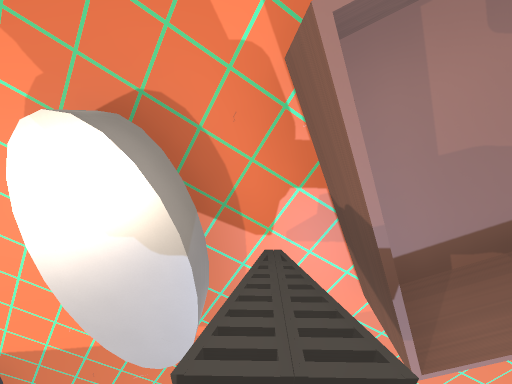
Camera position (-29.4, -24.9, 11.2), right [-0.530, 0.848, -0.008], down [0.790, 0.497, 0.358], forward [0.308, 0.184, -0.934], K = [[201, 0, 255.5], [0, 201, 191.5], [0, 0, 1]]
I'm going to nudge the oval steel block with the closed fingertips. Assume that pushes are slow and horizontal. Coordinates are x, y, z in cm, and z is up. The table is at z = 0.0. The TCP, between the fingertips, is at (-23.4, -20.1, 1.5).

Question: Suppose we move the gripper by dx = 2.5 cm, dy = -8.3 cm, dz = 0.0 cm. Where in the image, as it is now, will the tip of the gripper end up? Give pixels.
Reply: (122, 220)

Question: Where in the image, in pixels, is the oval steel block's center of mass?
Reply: (132, 256)

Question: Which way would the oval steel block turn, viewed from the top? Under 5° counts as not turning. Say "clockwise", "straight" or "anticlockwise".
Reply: anticlockwise
